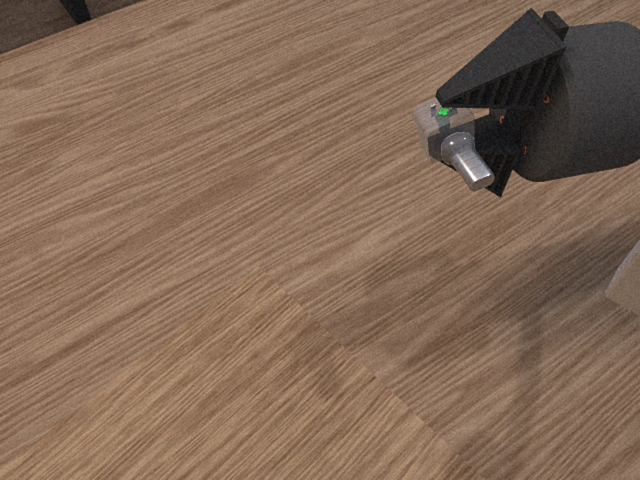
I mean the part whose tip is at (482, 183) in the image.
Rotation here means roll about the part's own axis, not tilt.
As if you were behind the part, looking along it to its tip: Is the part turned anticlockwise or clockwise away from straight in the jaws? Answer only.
clockwise
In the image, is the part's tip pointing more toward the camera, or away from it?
toward
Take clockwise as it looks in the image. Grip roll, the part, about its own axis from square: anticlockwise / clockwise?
anticlockwise
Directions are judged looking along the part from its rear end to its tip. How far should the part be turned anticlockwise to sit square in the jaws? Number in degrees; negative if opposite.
17
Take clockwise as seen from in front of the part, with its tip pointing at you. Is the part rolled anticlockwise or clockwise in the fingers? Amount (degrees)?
anticlockwise, 17°
